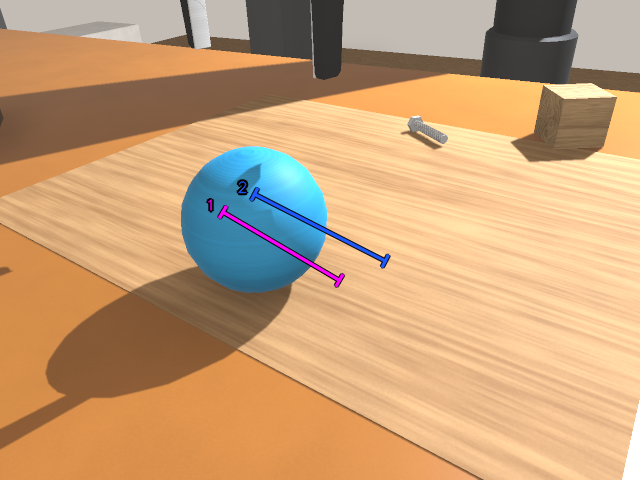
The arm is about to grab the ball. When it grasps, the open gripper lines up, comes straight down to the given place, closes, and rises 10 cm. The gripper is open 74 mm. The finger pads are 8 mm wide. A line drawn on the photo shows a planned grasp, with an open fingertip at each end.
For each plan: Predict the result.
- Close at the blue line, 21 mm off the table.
A finger catches its edge, and pushes it aside.
